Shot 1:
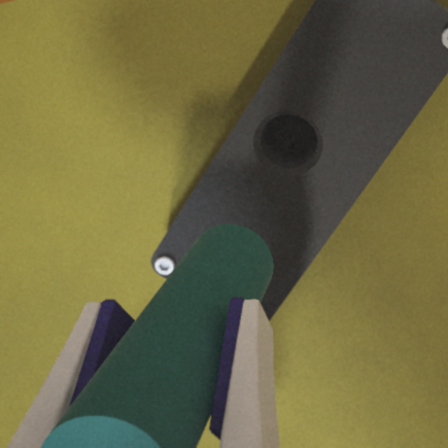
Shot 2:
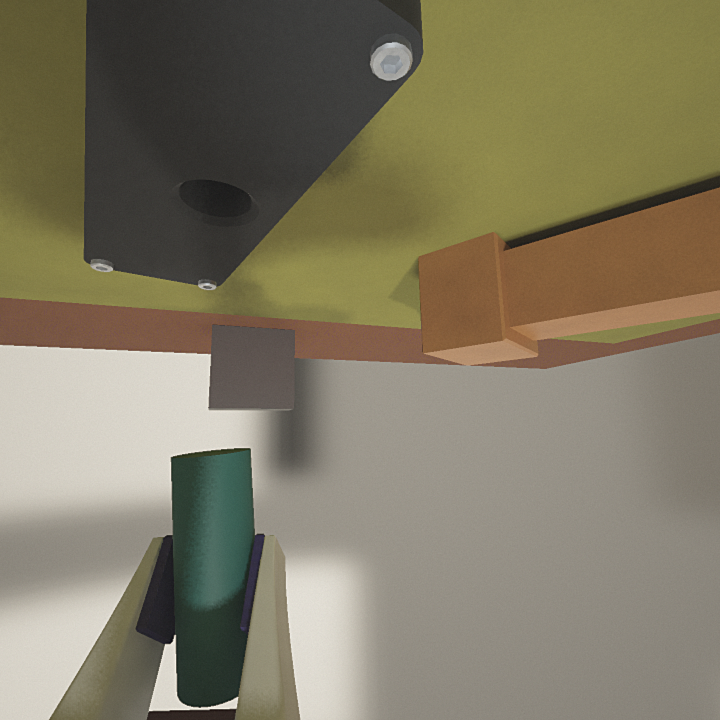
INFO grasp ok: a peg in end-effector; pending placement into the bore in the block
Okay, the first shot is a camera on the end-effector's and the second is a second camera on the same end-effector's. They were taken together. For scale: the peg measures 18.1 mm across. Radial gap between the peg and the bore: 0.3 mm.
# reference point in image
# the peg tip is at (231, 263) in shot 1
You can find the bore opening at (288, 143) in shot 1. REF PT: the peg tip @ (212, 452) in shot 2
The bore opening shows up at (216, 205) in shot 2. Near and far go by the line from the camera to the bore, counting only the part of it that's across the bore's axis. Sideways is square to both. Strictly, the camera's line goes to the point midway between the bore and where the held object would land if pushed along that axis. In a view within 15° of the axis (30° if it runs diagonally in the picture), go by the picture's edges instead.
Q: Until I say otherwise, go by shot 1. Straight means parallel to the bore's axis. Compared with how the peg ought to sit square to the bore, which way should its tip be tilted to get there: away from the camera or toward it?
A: Toward it
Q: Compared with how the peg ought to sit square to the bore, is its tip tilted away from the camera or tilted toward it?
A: Away from the camera
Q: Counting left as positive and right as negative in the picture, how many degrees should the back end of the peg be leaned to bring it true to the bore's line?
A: -5°
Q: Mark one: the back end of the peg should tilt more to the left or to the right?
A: right
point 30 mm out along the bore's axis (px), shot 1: (271, 187)
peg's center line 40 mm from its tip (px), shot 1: (143, 413)
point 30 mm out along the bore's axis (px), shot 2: (210, 312)
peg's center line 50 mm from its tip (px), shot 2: (220, 677)
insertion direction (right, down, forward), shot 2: [-0.02, -0.98, 0.18]
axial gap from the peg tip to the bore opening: 65 mm
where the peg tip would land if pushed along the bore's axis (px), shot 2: (223, 205)
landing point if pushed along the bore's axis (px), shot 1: (282, 143)
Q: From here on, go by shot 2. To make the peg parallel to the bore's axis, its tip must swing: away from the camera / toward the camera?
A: away
